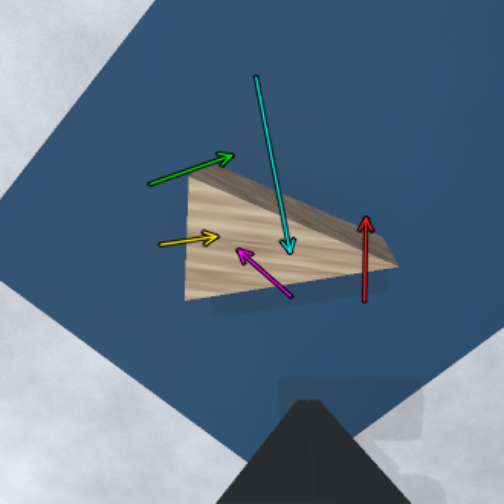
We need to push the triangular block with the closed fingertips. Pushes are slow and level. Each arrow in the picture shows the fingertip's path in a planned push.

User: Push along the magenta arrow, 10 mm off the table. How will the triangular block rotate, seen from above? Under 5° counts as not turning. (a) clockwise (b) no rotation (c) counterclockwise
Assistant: a
